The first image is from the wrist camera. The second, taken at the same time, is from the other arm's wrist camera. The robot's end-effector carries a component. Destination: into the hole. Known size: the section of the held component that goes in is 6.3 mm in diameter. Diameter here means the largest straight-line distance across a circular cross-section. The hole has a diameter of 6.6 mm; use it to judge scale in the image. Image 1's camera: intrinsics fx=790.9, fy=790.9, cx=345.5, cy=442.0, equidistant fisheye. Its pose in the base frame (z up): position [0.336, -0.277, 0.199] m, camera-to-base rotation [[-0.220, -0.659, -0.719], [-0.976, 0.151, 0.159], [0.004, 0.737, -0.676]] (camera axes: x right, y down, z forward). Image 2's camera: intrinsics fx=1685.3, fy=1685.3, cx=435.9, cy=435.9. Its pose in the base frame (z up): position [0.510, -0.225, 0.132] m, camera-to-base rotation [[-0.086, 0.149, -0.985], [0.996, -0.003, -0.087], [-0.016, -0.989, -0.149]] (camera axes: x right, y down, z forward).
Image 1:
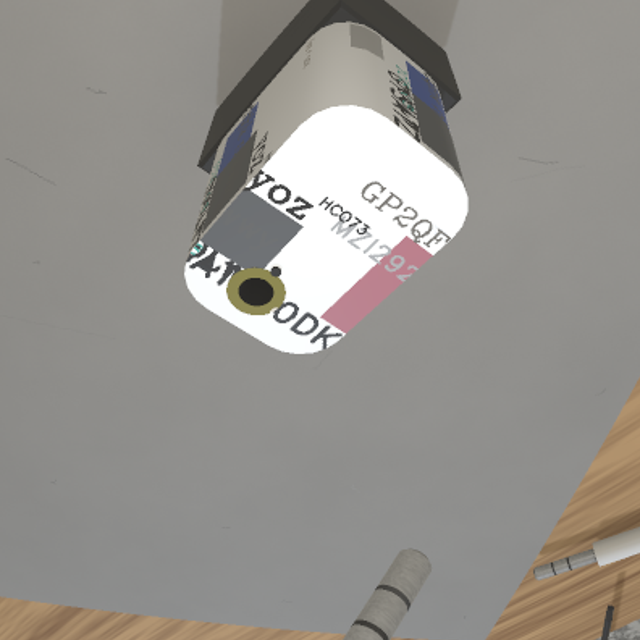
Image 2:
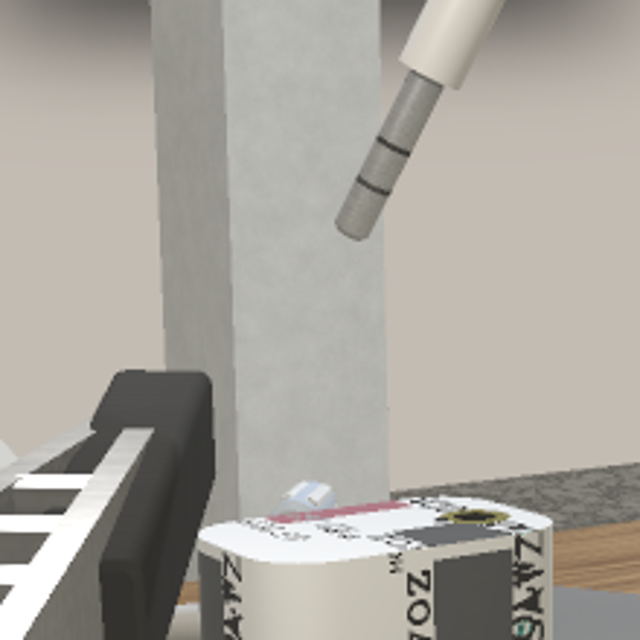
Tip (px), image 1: [417, 558]
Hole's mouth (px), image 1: [256, 292]
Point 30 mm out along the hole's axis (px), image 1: [240, 406]
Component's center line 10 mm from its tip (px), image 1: [390, 602]
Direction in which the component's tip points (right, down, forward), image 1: [0.49, -0.64, 0.59]
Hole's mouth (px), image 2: [474, 516]
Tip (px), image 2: [348, 234]
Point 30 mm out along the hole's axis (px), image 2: [472, 323]
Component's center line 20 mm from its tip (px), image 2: [402, 128]
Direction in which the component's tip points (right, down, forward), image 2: [-0.46, 0.84, 0.28]
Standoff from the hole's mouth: 0.043 m
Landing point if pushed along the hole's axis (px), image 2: [354, 483]
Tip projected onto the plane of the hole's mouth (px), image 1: [404, 383]

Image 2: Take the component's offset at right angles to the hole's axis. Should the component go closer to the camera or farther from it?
Closer

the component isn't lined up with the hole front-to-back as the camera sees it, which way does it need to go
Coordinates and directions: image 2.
forward, toward the camera

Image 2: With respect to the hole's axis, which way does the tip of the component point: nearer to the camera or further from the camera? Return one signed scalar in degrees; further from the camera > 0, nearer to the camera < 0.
11

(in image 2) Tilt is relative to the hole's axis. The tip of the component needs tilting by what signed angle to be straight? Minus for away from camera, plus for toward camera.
+11°

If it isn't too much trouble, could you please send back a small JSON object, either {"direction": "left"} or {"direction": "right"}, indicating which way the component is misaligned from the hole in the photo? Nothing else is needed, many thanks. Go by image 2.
{"direction": "left"}

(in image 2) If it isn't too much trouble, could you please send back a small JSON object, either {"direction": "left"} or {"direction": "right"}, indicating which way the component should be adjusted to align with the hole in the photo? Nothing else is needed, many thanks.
{"direction": "right"}

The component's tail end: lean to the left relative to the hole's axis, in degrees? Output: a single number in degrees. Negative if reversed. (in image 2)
-28
